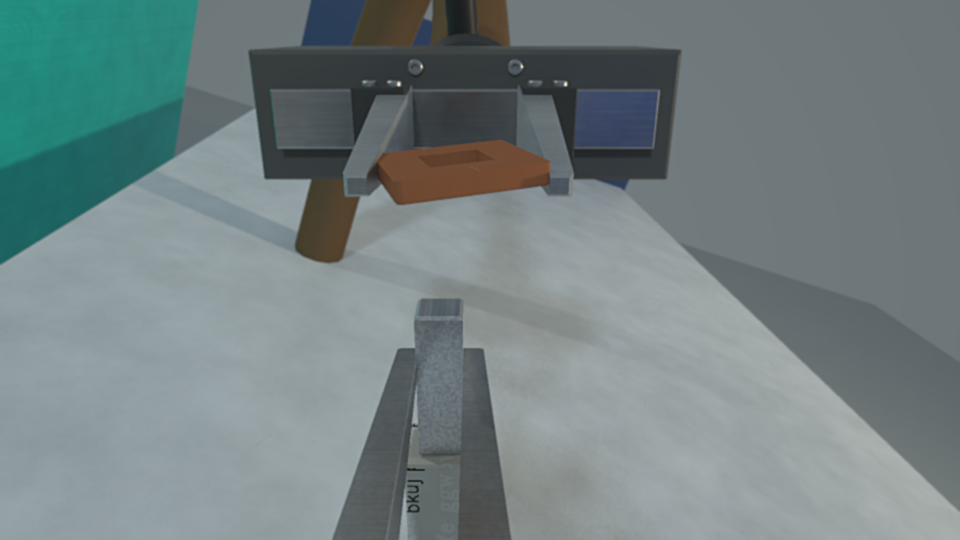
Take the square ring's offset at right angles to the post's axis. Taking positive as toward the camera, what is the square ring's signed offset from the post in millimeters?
-0.9 mm
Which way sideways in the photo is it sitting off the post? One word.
right
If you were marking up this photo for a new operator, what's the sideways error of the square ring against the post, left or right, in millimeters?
Right, 4.2 mm
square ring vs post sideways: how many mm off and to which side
4.2 mm, right
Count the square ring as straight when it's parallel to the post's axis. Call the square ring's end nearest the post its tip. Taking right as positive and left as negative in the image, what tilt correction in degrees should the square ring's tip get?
-4°
